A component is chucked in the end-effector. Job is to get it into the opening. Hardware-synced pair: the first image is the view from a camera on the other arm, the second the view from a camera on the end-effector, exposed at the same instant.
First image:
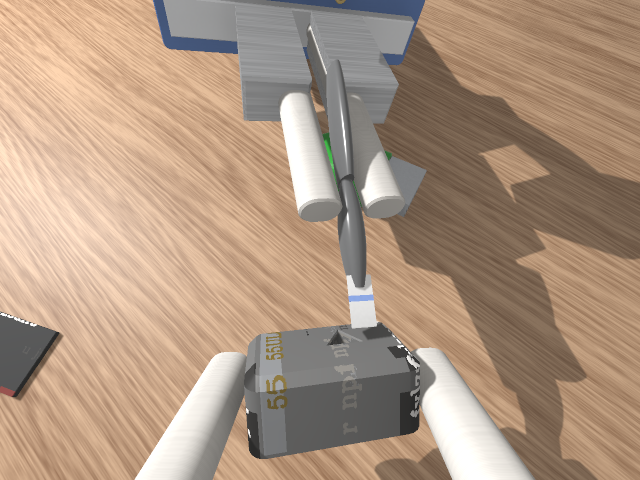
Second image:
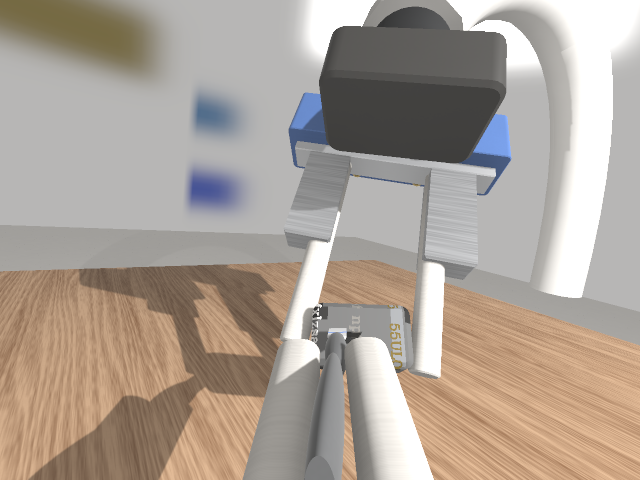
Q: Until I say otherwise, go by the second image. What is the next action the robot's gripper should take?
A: Tilt the component's rear end 3 degrees right and 25 degrees up in the image, pivoting on its tip. Turn it 4 degrees clockwise, as seen from its rear end. Shift the component 4 mm right and 1 mm down in the image. Then push it straight in.
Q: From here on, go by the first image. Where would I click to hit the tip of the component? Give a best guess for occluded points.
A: (361, 327)
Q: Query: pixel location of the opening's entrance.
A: (342, 338)
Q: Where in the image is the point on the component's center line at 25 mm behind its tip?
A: (350, 226)
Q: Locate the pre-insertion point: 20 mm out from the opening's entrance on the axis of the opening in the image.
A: (340, 255)
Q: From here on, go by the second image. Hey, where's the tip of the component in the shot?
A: (338, 332)
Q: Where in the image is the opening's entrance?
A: (350, 338)
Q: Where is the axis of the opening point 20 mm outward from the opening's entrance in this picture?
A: (353, 325)
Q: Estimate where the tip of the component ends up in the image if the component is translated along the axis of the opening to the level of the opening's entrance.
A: (338, 334)
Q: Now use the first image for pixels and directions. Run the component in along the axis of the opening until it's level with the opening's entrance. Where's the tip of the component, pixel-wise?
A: (362, 338)
